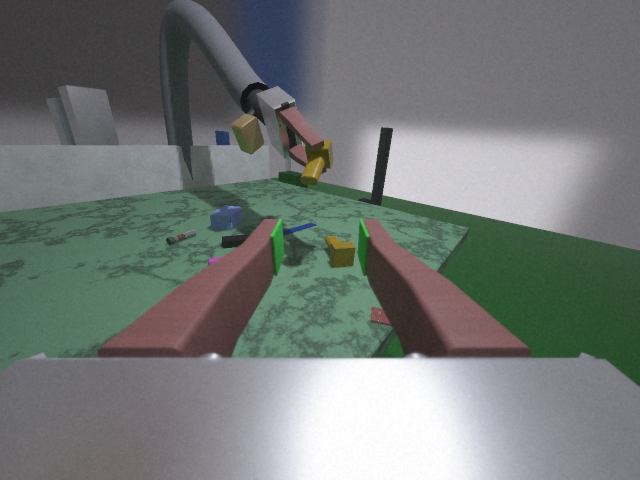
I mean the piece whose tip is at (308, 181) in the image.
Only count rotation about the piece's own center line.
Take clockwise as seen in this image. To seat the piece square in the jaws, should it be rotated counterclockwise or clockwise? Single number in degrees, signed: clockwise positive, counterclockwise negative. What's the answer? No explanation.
3
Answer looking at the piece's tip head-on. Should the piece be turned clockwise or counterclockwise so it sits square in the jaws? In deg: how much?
Clockwise, 3°
